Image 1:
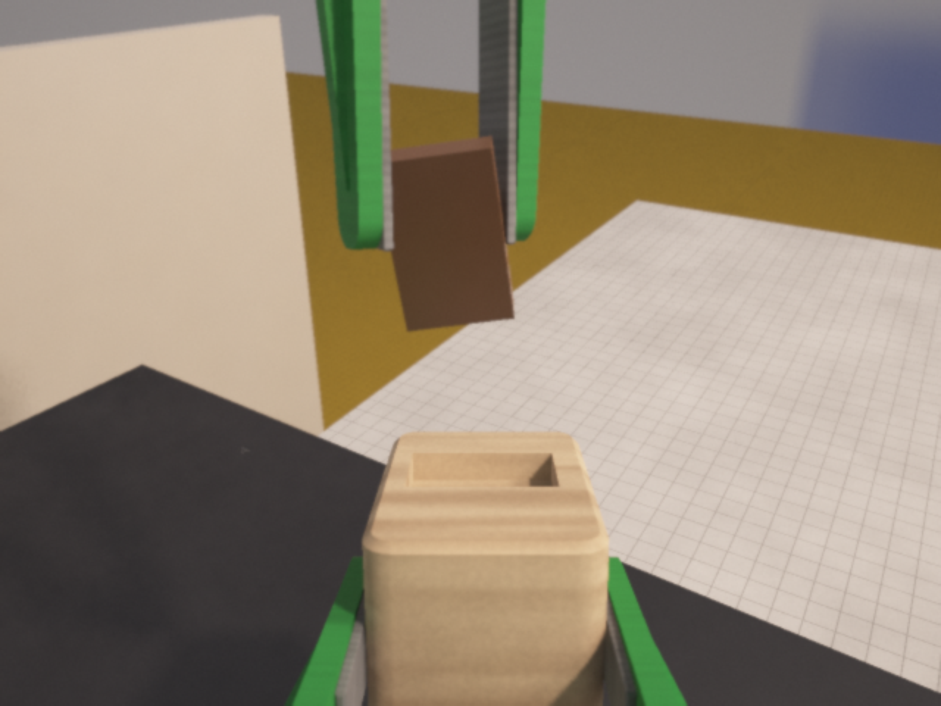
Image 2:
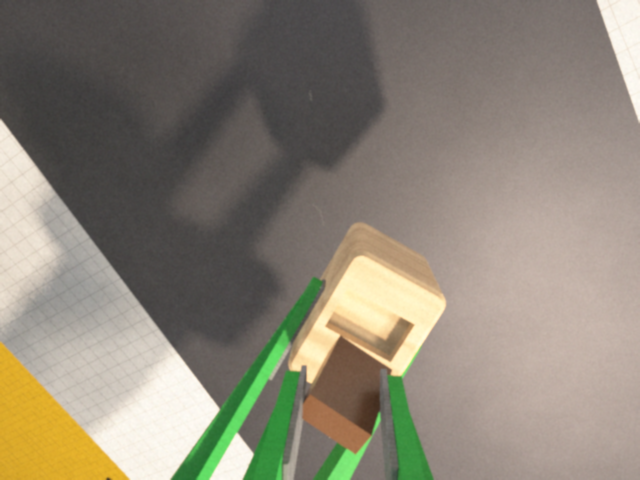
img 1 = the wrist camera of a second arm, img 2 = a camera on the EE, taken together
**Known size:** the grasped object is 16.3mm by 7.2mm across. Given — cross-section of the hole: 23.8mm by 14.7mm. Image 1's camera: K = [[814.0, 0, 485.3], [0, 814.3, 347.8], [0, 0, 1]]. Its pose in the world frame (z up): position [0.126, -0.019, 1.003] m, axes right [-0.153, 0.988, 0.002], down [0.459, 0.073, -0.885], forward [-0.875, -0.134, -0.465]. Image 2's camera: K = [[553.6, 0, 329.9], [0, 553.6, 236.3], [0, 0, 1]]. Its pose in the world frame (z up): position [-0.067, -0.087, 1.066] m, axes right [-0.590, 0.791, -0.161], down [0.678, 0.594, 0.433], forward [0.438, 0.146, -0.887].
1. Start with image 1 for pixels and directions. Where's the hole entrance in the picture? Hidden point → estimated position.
(482, 468)
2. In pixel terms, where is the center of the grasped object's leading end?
(461, 315)
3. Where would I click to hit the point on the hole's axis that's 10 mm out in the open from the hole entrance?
(482, 409)
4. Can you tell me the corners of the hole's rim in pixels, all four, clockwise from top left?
(412, 452), (551, 452), (559, 486), (404, 486)
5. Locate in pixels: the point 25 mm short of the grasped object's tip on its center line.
(434, 154)
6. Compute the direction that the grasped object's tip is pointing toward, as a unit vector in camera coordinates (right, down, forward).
[0.14, 0.88, 0.45]
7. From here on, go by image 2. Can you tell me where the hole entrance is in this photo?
(369, 325)
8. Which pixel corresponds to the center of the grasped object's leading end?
(359, 361)
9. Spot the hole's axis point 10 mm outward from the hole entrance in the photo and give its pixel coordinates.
(370, 338)
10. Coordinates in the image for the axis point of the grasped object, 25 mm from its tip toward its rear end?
(333, 422)
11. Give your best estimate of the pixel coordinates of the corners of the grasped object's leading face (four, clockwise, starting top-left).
(340, 334), (392, 369), (378, 387), (327, 353)
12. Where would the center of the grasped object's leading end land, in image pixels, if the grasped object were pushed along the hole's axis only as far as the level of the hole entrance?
(358, 324)
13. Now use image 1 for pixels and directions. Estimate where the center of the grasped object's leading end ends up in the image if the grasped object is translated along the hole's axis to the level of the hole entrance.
(462, 471)
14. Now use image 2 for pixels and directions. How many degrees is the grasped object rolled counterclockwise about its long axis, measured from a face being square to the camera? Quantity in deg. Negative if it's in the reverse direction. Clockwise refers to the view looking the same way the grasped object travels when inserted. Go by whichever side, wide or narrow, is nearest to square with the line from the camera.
-12
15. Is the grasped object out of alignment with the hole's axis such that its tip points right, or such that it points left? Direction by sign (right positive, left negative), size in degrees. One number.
14
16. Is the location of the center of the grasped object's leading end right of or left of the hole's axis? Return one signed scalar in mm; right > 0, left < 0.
-3.4
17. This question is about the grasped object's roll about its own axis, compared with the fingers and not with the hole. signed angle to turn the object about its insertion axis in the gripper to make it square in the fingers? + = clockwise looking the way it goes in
-28°
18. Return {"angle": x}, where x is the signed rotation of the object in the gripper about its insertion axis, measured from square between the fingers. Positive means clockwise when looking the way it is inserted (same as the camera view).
{"angle": 28}
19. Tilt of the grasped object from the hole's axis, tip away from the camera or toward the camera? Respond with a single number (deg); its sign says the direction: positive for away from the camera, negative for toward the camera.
-7
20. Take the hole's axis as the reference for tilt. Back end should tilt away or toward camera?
toward
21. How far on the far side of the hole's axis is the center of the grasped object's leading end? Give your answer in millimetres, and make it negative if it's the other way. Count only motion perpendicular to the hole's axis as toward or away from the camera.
-0.5
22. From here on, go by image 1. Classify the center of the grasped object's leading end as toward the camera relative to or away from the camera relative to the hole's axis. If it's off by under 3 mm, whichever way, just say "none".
none
